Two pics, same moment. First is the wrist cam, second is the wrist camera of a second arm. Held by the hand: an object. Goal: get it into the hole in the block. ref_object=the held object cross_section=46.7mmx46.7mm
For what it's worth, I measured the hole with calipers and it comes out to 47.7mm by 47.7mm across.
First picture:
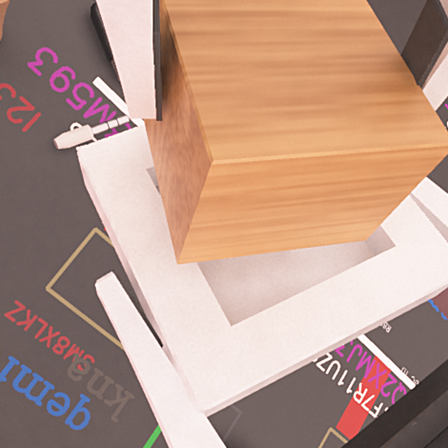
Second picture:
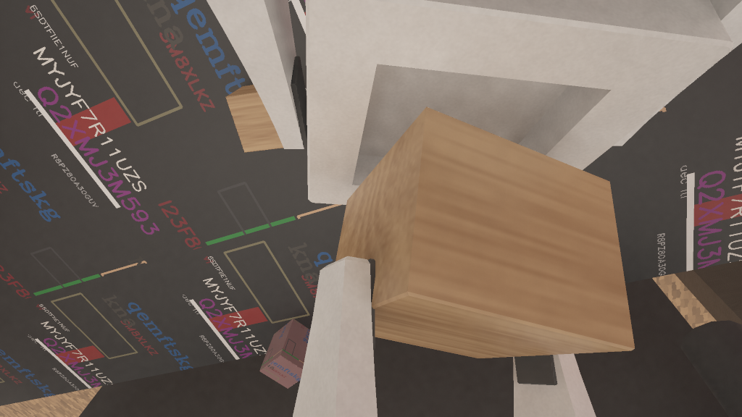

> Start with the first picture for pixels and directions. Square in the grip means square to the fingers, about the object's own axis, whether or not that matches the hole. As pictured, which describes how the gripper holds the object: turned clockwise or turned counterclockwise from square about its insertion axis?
It's held turned counterclockwise from square.
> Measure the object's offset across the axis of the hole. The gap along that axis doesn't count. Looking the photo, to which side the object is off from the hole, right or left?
Left
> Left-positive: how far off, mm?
7.5 mm
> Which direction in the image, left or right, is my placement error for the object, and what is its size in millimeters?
Left, 7.5 mm
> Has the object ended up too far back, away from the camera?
Yes
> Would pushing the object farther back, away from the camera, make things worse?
Yes
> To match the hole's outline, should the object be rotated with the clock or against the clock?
against
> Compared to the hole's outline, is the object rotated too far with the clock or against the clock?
with
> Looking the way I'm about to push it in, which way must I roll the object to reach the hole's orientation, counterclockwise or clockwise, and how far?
Counterclockwise, 14°.
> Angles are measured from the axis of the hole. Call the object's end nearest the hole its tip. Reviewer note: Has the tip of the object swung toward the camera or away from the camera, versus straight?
The tip has swung 6° toward the camera.
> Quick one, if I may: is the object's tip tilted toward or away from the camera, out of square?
Toward
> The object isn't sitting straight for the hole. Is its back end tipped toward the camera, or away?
Away
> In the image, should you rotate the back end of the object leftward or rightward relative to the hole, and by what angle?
Leftward, 6°
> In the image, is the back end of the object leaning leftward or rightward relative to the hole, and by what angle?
Rightward, 6°
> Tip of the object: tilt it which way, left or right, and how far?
6° to the right
